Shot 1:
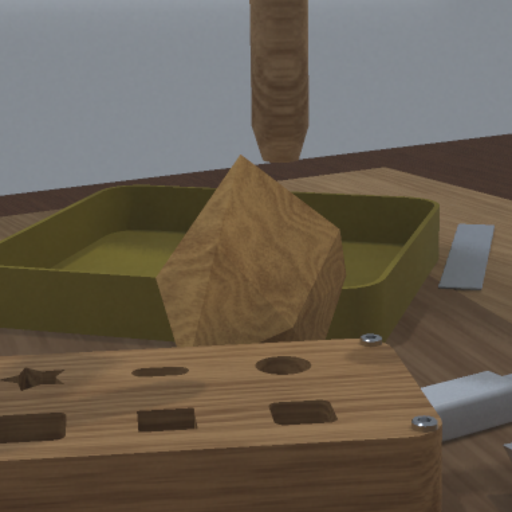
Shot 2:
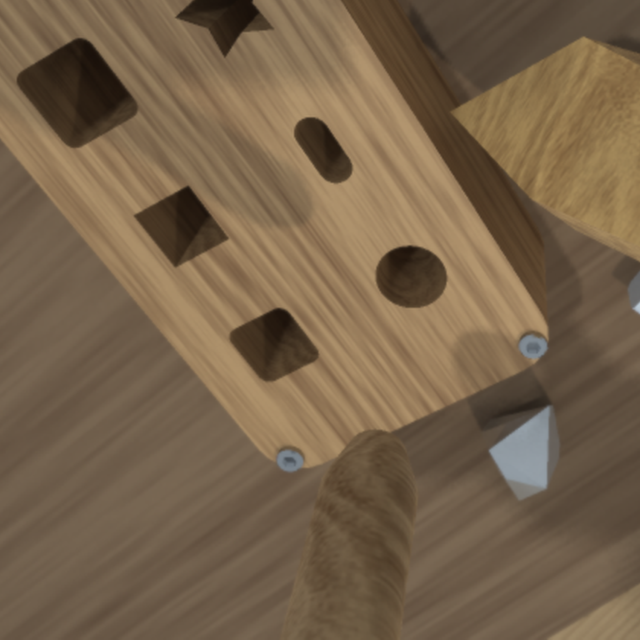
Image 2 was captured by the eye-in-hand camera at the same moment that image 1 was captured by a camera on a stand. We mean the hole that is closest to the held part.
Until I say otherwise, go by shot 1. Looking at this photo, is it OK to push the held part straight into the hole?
Yes. It's lined up and straight, so push it straight in.
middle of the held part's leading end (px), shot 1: (280, 159)
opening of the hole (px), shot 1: (283, 365)
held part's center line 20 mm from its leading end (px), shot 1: (279, 86)
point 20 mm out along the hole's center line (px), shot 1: (282, 296)
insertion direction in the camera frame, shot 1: [0.02, 0.98, 0.18]
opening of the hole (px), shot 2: (411, 277)
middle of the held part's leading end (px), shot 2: (376, 453)
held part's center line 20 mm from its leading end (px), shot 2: (359, 541)
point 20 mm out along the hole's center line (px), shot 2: (401, 326)
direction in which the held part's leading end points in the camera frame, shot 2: [0.00, -0.42, 0.91]
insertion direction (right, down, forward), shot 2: [0.00, -0.41, 0.91]
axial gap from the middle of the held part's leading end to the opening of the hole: 58.8 mm
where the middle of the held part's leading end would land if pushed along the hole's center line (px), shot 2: (411, 277)
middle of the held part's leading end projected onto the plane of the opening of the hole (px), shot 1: (283, 365)
